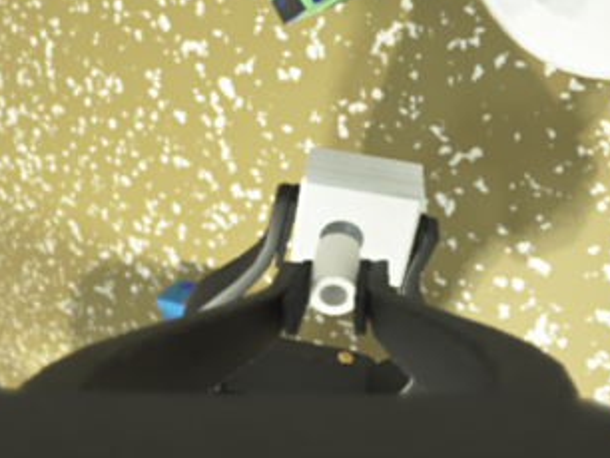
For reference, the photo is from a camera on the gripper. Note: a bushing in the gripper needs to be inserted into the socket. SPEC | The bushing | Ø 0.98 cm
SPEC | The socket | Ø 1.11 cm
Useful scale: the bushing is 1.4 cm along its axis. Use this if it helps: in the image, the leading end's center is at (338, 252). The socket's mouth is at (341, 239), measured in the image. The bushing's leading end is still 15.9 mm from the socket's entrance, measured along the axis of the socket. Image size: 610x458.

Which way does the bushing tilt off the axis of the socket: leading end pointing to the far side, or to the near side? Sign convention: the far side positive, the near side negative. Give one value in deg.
0.1
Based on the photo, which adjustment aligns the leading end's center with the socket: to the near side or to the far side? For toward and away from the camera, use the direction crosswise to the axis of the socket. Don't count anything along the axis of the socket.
far side
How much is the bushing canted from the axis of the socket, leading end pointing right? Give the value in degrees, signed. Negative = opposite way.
0.3
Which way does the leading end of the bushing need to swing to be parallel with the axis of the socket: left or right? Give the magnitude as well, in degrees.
0.3° left
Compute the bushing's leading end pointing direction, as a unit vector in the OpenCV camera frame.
[-0.03, -0.63, 0.78]
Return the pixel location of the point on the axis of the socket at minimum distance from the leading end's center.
(337, 280)
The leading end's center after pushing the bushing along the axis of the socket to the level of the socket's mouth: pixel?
(342, 212)
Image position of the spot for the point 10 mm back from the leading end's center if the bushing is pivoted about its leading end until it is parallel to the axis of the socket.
(335, 281)
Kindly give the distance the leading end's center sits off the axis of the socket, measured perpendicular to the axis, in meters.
0.0077
